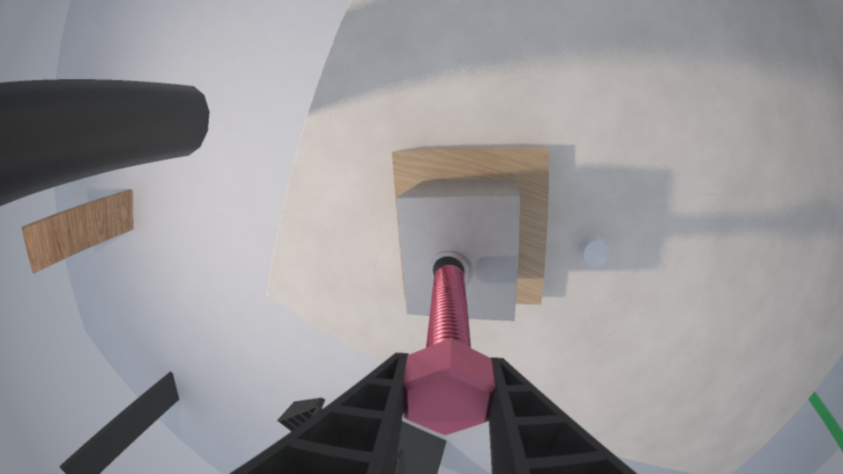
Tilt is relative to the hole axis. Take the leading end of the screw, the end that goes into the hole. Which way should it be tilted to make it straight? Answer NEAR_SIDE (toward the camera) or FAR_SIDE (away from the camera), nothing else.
NEAR_SIDE
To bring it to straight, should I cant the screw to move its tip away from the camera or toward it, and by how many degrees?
Tip toward the camera, 5°
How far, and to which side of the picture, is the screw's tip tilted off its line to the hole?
9° to the left
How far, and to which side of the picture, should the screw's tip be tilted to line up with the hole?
9° to the right
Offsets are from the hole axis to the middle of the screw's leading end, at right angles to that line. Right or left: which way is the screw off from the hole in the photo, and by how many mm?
Right, 1.7 mm
